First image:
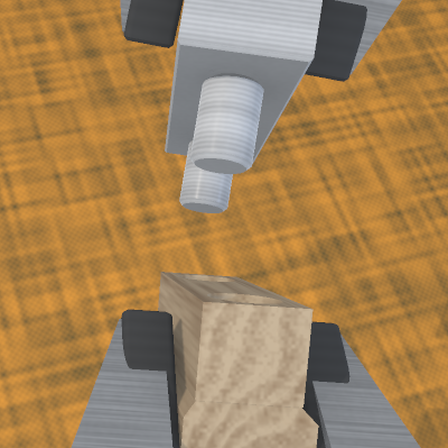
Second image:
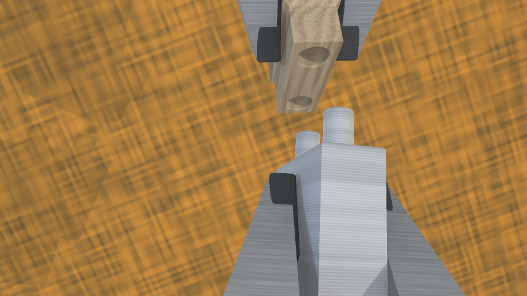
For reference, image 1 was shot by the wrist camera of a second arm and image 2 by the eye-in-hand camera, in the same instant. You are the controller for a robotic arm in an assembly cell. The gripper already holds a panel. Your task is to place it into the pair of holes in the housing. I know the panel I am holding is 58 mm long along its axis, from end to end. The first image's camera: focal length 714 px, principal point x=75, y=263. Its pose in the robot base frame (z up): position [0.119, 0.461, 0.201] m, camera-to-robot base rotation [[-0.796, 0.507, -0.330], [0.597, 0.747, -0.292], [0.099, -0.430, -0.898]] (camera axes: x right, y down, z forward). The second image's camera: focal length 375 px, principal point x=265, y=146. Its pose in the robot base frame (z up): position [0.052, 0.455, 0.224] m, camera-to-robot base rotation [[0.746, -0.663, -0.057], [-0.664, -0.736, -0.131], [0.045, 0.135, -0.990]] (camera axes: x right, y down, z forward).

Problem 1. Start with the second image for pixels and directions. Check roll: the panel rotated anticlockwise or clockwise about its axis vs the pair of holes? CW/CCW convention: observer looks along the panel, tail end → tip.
Clockwise
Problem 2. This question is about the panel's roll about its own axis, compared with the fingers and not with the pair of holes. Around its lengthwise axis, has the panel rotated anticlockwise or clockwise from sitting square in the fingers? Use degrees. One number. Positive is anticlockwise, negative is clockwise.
-7.2
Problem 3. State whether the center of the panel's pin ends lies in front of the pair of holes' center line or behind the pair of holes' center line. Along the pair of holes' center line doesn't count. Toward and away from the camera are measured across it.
Behind
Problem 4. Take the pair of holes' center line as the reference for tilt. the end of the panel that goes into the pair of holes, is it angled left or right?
right
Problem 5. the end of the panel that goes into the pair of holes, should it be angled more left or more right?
left
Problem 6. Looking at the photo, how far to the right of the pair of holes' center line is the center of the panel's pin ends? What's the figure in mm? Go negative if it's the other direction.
3.0
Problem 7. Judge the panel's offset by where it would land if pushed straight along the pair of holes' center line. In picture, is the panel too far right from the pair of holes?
Yes
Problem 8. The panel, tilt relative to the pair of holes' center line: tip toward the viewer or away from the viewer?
Toward
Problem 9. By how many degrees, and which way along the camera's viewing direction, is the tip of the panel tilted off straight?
8.9° toward the camera
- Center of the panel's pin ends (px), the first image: x=210, y=189
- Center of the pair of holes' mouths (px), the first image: x=223, y=287
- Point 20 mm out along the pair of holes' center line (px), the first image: x=234, y=151
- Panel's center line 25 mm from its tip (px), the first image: x=236, y=29
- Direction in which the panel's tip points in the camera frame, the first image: [-0.18, 0.98, -0.11]
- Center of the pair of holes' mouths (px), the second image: x=305, y=82
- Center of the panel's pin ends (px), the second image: x=321, y=123
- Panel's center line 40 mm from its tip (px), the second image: x=318, y=263
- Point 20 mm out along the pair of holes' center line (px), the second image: x=313, y=141
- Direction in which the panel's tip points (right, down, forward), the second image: [0.05, -0.98, 0.21]
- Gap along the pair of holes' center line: 14.2 mm
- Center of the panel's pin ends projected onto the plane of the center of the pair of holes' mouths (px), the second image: x=315, y=82
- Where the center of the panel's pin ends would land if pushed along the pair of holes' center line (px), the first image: x=202, y=285
